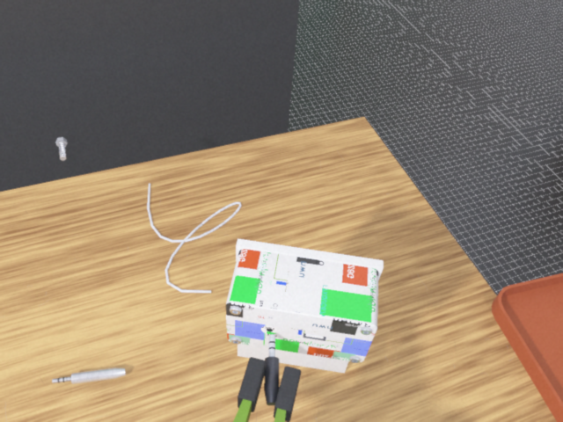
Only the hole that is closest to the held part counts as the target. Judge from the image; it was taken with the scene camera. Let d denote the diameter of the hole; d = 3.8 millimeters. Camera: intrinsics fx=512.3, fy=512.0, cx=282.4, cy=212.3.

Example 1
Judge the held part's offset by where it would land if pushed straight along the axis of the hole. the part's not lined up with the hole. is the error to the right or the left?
to the right
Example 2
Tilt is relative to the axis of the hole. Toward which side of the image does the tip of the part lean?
Left
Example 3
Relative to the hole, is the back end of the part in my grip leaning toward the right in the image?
Yes
